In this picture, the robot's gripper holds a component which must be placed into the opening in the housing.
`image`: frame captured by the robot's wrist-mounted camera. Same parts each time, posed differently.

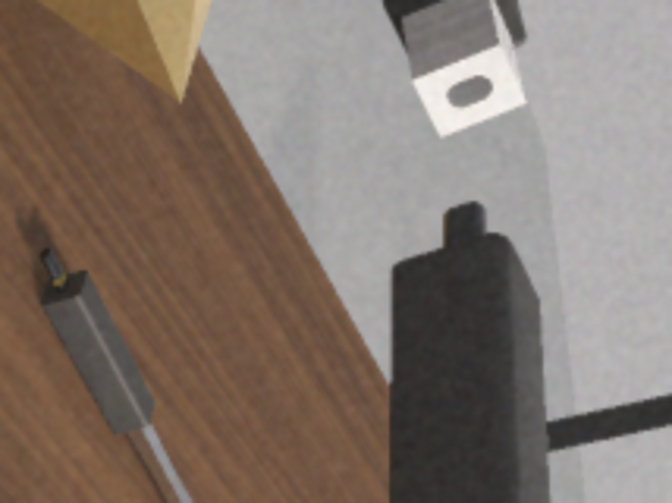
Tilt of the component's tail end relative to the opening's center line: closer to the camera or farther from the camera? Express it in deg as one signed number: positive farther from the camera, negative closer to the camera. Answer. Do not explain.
0
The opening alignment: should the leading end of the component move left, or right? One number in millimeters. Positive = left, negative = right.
-3
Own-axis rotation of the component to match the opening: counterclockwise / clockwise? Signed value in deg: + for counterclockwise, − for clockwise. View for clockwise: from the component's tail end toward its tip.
0
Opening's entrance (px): (469, 92)

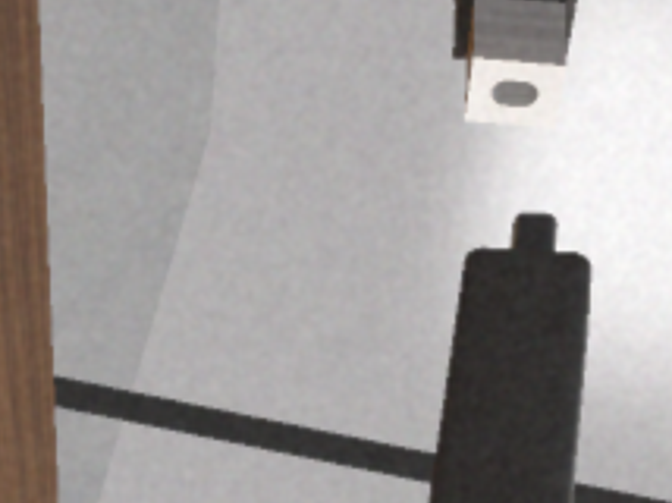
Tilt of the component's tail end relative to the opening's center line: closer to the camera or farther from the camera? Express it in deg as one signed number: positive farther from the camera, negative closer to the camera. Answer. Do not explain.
-1
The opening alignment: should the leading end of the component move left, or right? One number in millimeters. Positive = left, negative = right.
2
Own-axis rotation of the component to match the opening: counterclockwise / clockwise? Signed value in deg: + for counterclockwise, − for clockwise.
-7
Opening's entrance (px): (514, 93)

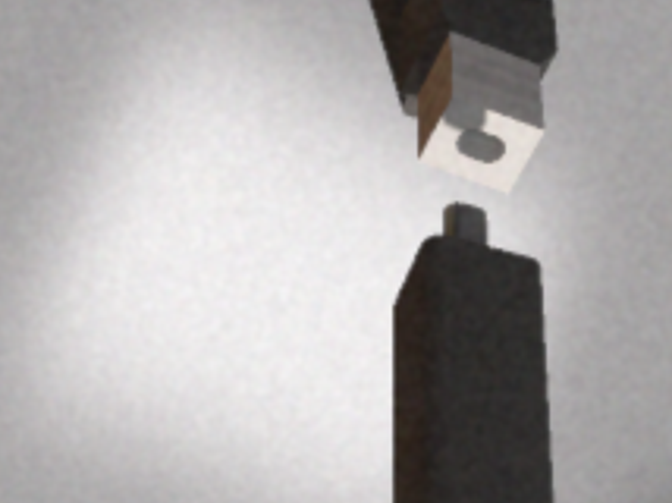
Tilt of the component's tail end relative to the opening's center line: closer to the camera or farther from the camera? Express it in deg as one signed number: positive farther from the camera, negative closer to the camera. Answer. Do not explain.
3
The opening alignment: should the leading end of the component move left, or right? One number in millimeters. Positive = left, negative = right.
-2
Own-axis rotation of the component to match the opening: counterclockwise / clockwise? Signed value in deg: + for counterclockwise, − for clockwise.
-5
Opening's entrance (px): (480, 146)

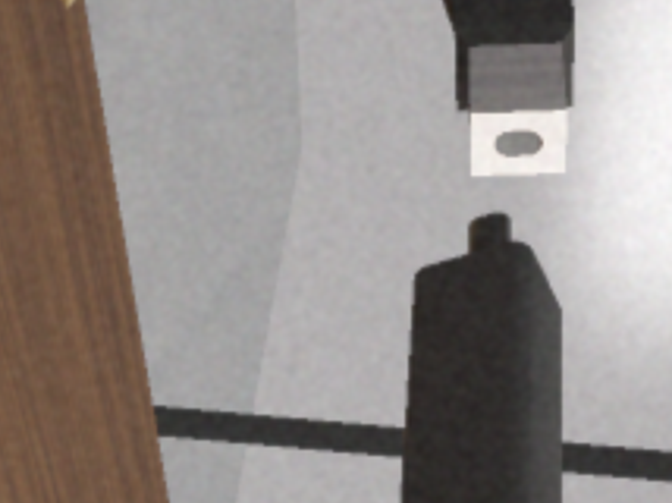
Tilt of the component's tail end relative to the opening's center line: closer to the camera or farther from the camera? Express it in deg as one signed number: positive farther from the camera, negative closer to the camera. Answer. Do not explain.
-2
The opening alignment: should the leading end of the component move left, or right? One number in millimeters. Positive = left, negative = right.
-3
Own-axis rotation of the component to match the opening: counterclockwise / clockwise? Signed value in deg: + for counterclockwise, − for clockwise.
-21
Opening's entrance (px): (518, 143)

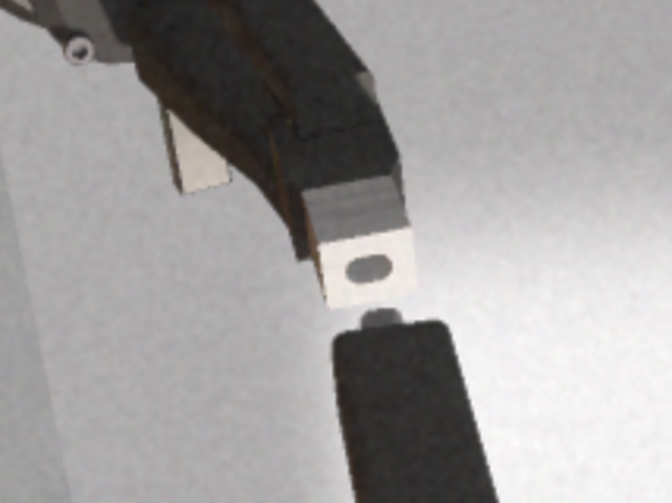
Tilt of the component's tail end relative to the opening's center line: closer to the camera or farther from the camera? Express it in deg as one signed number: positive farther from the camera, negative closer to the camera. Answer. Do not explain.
-3
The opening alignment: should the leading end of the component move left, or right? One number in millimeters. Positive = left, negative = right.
-1
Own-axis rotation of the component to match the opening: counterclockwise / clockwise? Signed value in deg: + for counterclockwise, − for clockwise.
2
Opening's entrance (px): (369, 269)
